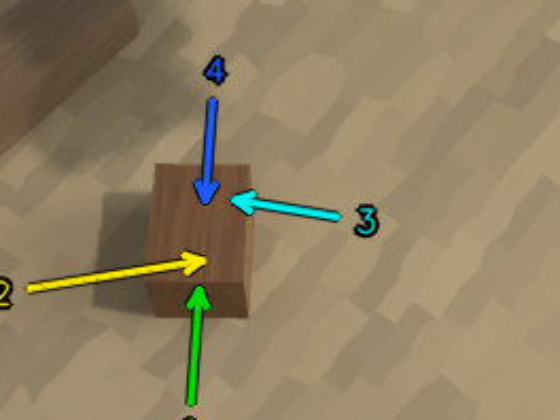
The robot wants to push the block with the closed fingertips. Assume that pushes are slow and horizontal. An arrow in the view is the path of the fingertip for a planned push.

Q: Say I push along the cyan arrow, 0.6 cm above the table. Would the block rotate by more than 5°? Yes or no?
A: Yes
